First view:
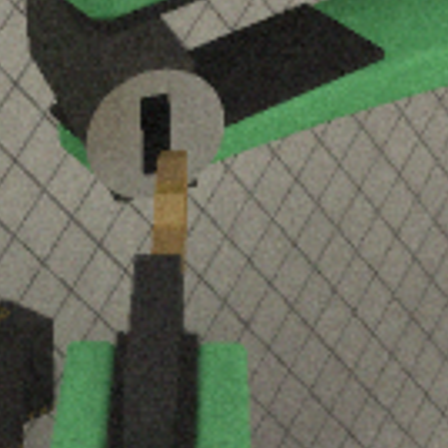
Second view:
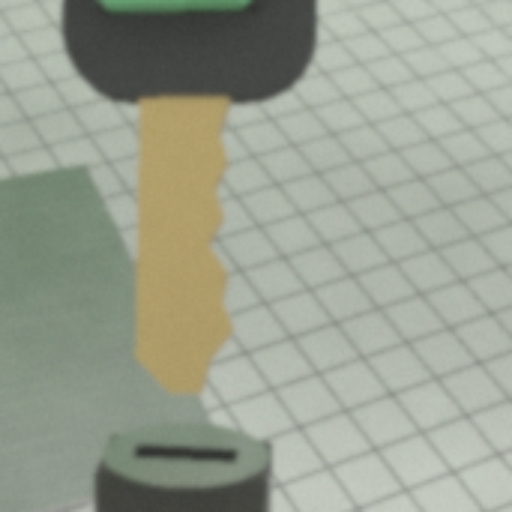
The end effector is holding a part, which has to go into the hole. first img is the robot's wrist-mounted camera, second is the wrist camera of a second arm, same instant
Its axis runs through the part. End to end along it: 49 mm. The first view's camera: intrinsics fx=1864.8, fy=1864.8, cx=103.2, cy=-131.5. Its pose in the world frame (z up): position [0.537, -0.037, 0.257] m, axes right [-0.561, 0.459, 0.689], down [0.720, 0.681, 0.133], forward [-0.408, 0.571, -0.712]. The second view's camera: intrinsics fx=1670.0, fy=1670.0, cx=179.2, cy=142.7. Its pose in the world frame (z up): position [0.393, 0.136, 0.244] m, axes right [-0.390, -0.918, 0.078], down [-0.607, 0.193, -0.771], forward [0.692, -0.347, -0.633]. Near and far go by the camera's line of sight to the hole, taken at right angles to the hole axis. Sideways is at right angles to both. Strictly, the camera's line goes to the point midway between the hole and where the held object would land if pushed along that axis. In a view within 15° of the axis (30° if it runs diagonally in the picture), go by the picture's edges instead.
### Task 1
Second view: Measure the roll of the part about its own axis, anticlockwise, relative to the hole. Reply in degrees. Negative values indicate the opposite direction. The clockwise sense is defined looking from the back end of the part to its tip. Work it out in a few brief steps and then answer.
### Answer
Across its tip, its midline runs from [171, 393] to [201, 393]
Matched to the hole, that would run from [171, 393] to [201, 393]
So it's rolled about 0°
Answer: 0

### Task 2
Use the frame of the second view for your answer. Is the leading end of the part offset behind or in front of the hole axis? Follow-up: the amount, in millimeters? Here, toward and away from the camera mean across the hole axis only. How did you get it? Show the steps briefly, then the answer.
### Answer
The second view: tip at [186, 393], hole at [185, 453]
The first view: tip at [173, 161], hole at [155, 134]
Let g be the gap along the axis, d the offset away from the second view's camera, and s the offset to the right in the second view
s ≈ 0.0 mm
In the second view it looks 5.1 mm out along the axis: 0.93 g + 0.37 d = 5.1
In the first view it looks 0.0 mm across the axis (right is positive): -0.94 d + 0.35 s = 0.0
Solving: g = 5.5 mm, d = 0.0 mm
Answer: 0.0 mm

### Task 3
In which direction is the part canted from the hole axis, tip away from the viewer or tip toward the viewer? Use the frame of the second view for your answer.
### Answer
Toward
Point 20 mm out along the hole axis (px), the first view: [226, 241]
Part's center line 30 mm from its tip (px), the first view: [161, 366]
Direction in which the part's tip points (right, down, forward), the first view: [0.07, -0.42, 0.90]
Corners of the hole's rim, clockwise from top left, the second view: [136, 444], [238, 449], [235, 463], [131, 457]
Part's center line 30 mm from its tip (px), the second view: [189, 55]
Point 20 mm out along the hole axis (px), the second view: [187, 231]
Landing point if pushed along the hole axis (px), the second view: [185, 453]
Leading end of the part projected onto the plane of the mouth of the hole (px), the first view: [155, 134]
